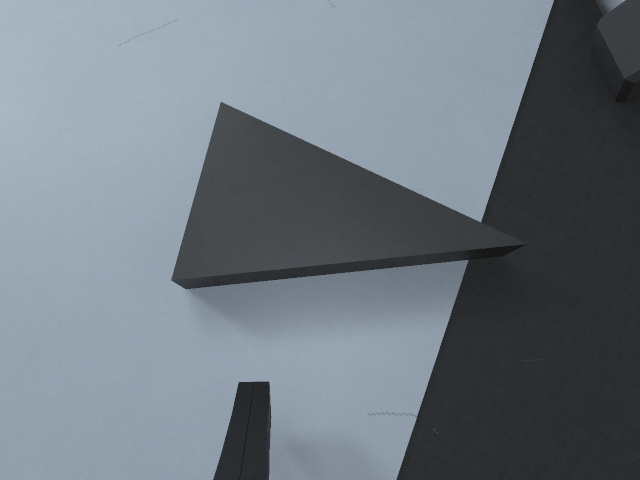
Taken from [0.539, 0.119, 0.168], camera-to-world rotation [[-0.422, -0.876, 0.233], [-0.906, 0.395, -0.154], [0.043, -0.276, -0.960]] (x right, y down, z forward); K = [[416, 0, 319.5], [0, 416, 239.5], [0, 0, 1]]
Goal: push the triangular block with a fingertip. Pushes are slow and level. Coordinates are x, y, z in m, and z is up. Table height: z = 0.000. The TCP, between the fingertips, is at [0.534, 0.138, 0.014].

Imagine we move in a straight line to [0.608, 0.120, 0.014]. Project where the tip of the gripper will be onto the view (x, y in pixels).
[225, 195]

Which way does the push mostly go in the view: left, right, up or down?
up

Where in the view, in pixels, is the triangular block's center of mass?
[306, 213]

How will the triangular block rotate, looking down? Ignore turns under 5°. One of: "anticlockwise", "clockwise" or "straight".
clockwise

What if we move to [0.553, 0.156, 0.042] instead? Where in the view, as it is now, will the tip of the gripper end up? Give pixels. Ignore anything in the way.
[161, 368]
